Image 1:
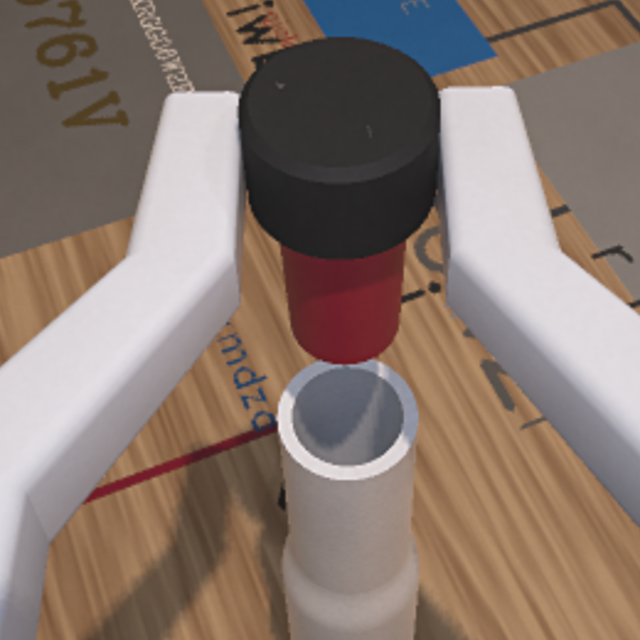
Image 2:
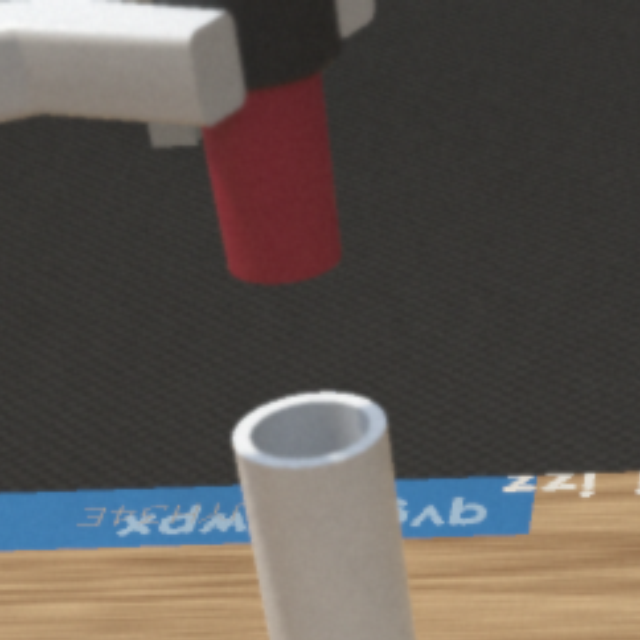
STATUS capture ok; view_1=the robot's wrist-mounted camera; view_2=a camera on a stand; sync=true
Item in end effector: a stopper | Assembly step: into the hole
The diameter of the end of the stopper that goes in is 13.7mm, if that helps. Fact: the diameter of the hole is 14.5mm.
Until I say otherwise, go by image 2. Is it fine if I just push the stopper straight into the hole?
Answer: Yes. It's lined up and straight, so push it straight in.
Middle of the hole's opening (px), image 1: (347, 415)
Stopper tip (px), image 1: (344, 317)
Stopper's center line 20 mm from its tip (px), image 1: (341, 208)
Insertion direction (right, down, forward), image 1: [0.03, 0.66, 0.75]
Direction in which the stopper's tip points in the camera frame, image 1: [0.03, 0.66, 0.75]
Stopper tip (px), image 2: (285, 259)
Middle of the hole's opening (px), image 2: (309, 429)
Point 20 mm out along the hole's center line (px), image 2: (285, 274)
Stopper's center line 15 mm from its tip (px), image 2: (265, 133)
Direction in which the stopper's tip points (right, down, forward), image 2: [0.06, 0.83, 0.56]
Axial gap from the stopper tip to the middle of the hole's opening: 21.8 mm
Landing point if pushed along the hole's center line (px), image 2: (312, 429)
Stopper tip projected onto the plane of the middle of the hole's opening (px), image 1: (346, 413)
